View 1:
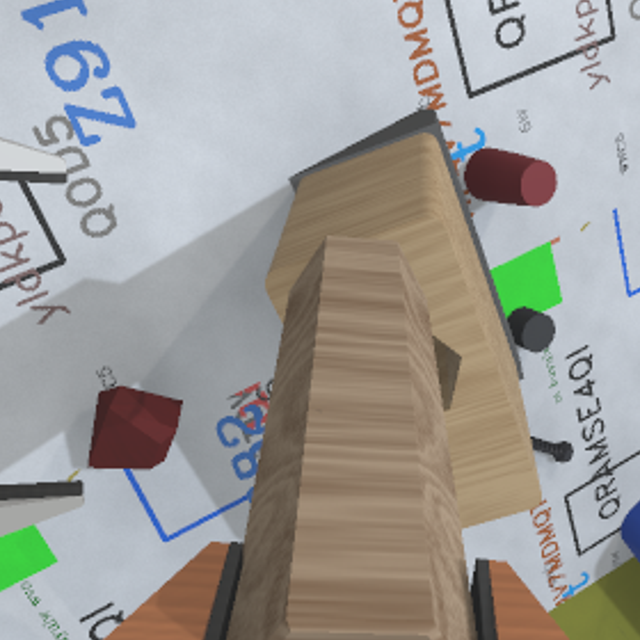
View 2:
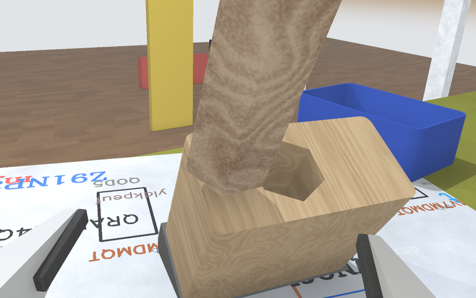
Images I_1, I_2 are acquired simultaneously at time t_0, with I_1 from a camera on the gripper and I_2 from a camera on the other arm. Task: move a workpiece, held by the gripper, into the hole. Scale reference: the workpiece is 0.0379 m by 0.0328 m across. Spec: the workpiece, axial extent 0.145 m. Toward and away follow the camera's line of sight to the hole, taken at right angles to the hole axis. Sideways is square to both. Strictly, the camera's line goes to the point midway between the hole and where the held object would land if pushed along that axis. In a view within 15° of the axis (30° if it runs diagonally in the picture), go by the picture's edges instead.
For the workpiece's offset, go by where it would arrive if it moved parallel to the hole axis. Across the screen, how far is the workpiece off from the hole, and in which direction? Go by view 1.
14.5 mm to the left
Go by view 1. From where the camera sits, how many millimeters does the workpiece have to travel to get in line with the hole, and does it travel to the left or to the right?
14.5 mm, to the right
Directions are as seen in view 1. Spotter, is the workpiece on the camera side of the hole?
Yes
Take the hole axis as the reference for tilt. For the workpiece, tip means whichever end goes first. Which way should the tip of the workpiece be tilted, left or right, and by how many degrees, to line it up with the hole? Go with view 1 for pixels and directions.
Right, 3 degrees
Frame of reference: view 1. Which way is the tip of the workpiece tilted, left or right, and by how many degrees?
Left, 3 degrees
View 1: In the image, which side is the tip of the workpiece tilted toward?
Left
